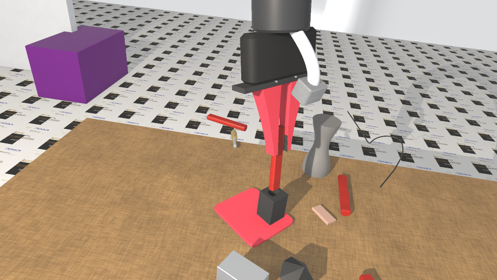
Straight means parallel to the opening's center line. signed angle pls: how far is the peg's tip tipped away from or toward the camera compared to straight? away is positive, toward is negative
-9°

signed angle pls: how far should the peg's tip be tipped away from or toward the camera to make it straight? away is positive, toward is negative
+9°

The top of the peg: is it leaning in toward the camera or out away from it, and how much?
Out away from the camera, 9 degrees

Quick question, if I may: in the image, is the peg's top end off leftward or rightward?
It is off 4° leftward.

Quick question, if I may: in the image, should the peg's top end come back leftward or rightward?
It should come back 4° rightward.
